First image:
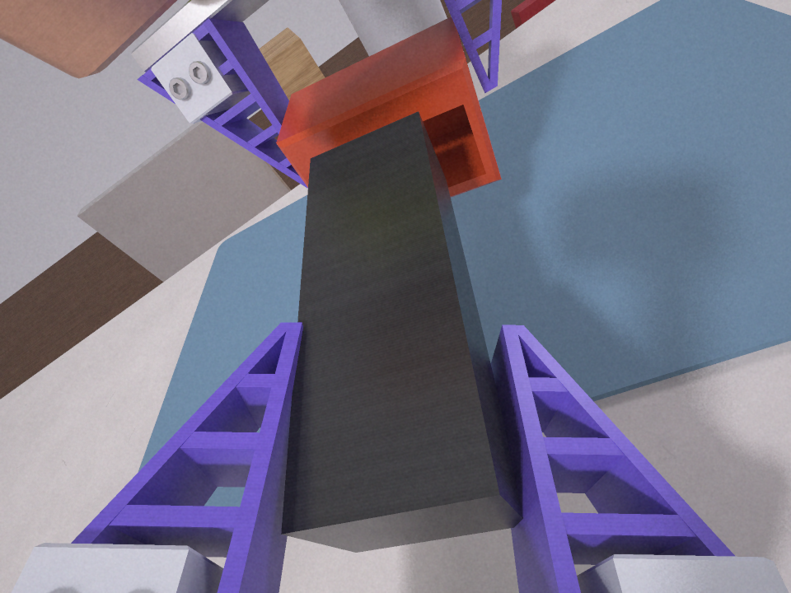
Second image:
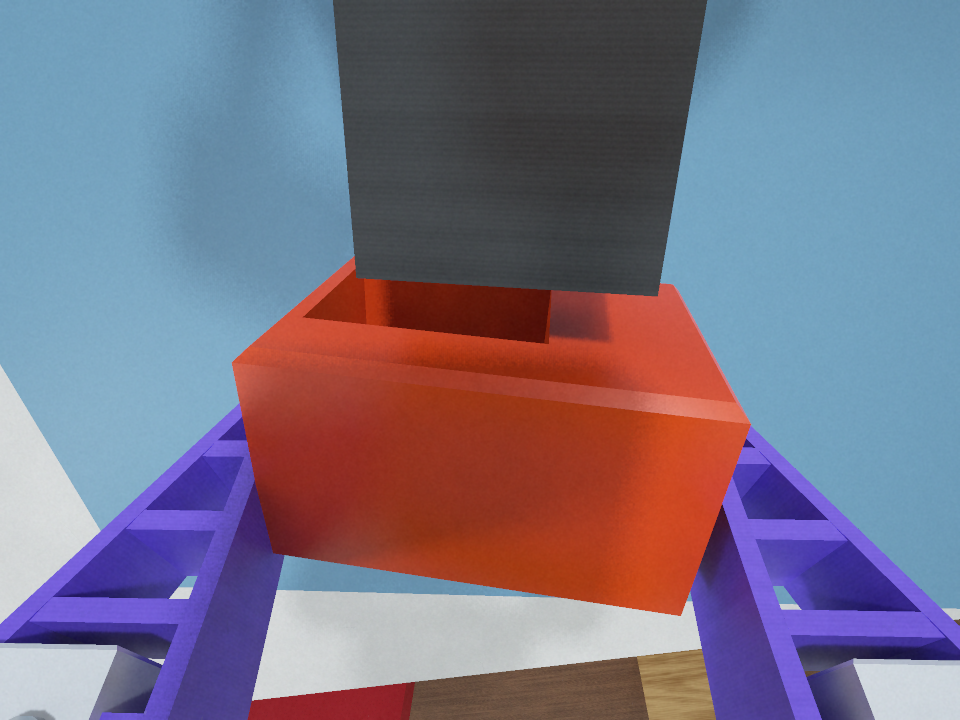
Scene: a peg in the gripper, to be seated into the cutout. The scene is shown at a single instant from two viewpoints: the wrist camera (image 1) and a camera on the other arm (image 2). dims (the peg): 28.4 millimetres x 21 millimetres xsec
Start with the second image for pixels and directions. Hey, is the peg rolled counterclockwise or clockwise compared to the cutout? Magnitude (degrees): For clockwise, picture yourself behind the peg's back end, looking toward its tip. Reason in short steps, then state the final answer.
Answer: Across its tip, its midline runs from (389, 252) to (642, 266)
Matched to the cutout, that would run from (388, 253) to (642, 266)
So it's rolled about 1° clockwise
Answer: 1° clockwise
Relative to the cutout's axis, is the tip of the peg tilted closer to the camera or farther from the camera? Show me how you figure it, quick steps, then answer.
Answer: If it were straight, the peg would be seen about 72° from end-on
It's seen about 76° from end-on
Its back end leans 76 - 72 = 4° farther from the camera, so its tip points closer to the camera
Answer: closer
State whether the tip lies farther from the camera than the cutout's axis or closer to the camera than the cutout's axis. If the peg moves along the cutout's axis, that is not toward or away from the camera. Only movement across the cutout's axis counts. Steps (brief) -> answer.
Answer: The second image: tip at (512, 259), cutout at (441, 296)
The first image: tip at (380, 169), cutout at (423, 161)
Let g be the gap along the axis, d the offset away from the second image's camera, and s the offset to the right in the second image
s ≈ 8.3 mm
In the second image it looks 4.3 mm out along the axis: 0.93 g + 0.37 d - 0.02 s = 4.3
In the first image it looks 0.7 mm out along the axis: 0.54 g + 0.77 d + 0.34 s = 0.7
Solving: g = 8.2 mm, d = -8.5 mm
Answer: closer
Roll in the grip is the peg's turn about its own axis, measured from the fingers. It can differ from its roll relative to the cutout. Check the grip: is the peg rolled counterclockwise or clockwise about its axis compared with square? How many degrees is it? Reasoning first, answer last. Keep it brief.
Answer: Across its tip, its midline runs from (389, 252) to (642, 266)
Square in the fingers, that would run from (411, 243) to (638, 280)
So it's rolled about 23° counterclockwise
Answer: 23° counterclockwise
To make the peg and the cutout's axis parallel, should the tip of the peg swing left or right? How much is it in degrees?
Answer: 2° left
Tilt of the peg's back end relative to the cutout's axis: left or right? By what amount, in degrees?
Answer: 2° left
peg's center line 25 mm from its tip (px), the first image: (387, 238)
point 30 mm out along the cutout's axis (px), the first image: (431, 235)
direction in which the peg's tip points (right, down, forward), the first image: [-0.08, -0.78, 0.62]
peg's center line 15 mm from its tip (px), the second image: (518, 110)
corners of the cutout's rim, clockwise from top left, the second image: (302, 317), (363, 261), (552, 279), (548, 344)
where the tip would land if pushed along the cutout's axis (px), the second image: (506, 326)
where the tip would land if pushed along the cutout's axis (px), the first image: (381, 151)
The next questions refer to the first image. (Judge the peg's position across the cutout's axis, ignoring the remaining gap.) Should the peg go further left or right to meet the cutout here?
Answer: right
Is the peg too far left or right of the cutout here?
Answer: left
